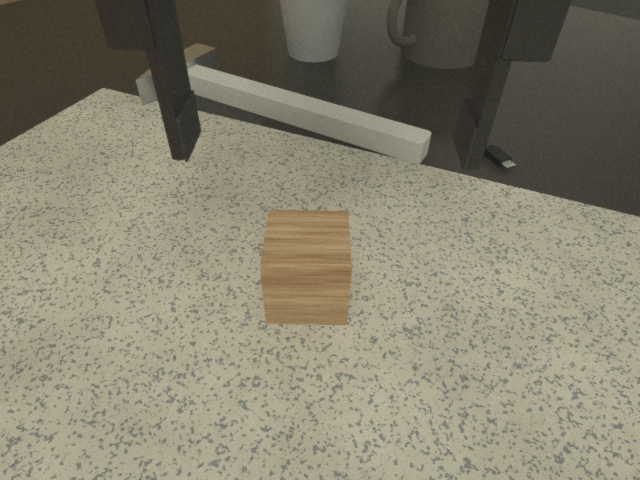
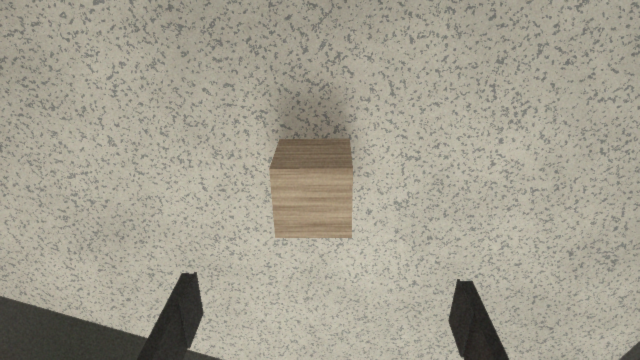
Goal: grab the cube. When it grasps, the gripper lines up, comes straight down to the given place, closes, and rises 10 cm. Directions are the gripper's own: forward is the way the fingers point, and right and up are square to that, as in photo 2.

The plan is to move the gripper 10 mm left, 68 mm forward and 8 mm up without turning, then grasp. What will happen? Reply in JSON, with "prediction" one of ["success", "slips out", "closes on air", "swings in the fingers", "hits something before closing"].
{"prediction": "success"}

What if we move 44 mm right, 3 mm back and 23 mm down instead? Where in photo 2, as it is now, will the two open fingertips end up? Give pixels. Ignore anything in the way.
[307, 341] and [550, 349]

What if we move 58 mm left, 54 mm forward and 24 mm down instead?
[132, 255] and [313, 260]

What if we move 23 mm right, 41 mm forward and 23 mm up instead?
[268, 196] and [485, 201]

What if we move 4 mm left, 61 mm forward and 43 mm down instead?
[233, 275] and [405, 280]

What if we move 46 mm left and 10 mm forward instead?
[100, 274] and [336, 280]

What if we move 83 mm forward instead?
[242, 194] and [414, 198]

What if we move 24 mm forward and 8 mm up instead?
[214, 242] and [440, 248]

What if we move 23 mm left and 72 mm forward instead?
[198, 203] and [377, 207]
